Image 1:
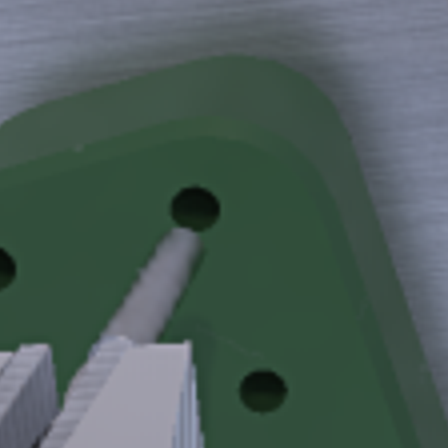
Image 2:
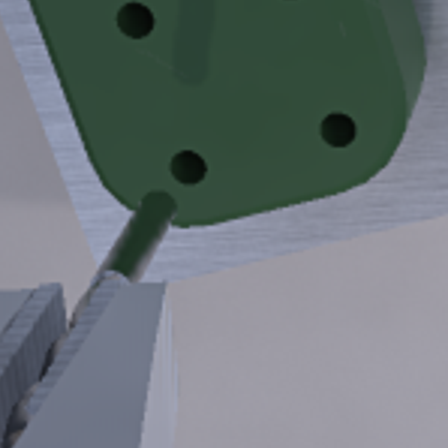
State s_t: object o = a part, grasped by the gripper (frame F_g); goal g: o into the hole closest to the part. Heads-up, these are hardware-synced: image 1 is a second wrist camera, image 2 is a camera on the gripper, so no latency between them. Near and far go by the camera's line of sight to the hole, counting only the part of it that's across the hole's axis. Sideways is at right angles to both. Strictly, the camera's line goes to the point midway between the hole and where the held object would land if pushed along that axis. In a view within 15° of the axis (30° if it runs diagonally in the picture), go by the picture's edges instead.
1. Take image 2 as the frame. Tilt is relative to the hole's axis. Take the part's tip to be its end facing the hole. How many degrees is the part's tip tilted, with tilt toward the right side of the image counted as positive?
-4°
